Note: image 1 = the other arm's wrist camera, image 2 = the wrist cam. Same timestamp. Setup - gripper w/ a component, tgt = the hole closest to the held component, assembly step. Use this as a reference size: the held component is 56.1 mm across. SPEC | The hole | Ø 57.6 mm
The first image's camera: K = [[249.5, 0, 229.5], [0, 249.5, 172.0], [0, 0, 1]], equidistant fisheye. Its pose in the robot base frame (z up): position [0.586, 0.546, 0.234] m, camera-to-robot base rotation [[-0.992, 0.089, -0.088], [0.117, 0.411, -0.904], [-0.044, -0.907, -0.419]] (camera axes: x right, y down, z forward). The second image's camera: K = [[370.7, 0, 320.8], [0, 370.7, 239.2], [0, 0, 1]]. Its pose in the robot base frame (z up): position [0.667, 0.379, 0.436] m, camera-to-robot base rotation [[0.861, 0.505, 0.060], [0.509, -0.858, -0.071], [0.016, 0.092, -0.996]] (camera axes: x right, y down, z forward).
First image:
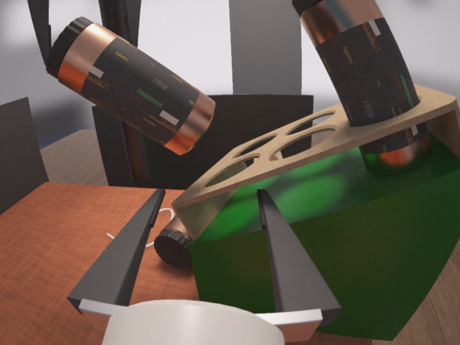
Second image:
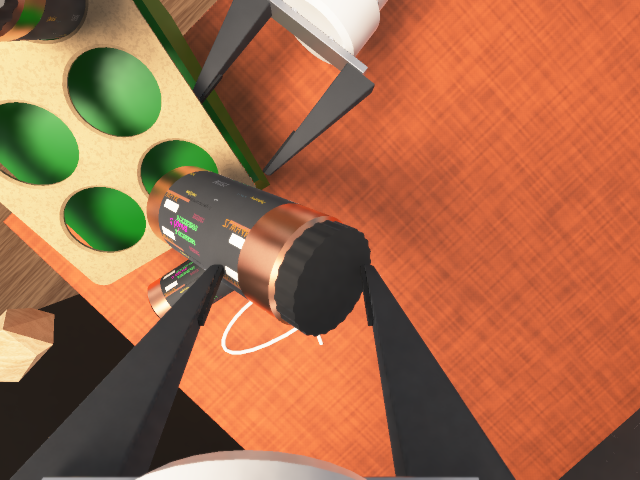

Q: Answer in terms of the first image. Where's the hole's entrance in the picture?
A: (229, 169)
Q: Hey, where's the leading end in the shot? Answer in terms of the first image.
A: (196, 128)
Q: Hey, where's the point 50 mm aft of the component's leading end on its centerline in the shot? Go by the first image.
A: (148, 96)
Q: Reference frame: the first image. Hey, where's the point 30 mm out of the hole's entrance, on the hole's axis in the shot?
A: (213, 139)
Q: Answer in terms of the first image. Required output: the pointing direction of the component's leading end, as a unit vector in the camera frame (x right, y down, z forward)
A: [0.75, 0.47, 0.47]
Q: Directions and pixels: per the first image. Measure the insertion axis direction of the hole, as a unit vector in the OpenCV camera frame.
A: [0.46, 0.86, 0.20]
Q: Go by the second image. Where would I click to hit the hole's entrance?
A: (180, 177)
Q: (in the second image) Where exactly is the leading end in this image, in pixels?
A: (186, 206)
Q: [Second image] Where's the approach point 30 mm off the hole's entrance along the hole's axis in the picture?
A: (177, 192)
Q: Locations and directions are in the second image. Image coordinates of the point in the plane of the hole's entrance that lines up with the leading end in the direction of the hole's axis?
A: (190, 182)
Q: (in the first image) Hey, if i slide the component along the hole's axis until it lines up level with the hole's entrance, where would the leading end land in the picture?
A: (221, 173)
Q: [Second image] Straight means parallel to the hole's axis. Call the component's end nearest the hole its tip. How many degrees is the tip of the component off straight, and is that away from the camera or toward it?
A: 13°, away from the camera
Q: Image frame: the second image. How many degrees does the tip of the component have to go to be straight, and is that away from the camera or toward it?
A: 13°, toward the camera
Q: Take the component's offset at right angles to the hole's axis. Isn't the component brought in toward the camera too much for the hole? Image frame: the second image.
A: No
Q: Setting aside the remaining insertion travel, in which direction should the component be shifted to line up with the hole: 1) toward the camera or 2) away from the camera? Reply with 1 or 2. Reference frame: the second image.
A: 1
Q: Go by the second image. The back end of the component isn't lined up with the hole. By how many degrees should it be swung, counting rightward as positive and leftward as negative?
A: -30°
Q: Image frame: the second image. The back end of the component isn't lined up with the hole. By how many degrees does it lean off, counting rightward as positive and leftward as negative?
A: +30°
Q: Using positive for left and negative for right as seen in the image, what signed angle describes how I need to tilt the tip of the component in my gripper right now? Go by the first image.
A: 27°
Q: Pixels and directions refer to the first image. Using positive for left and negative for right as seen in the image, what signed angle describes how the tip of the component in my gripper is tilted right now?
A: -27°
